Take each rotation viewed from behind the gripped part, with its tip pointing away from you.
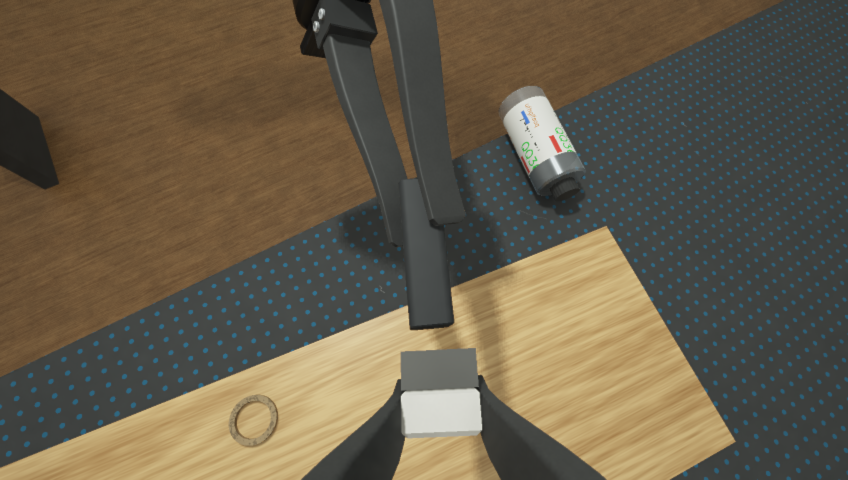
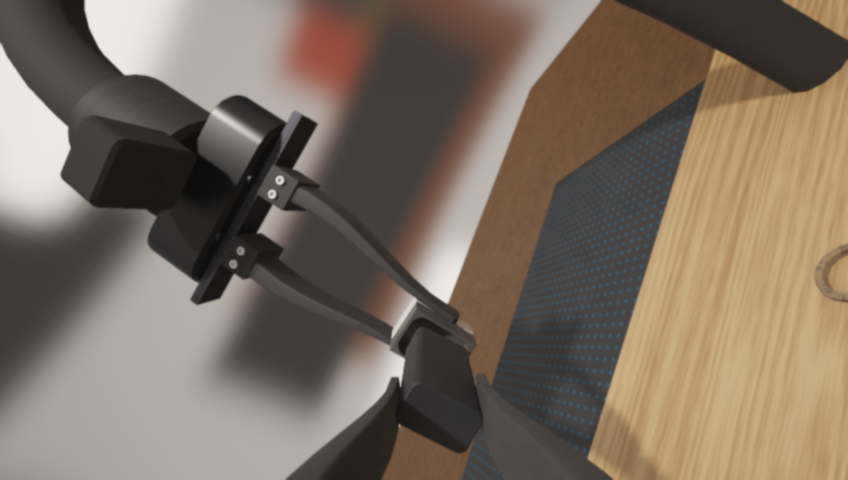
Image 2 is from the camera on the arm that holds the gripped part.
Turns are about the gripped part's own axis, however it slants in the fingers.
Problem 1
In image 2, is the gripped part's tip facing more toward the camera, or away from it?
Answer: away
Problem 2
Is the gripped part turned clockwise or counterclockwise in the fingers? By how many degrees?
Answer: clockwise, 30 degrees
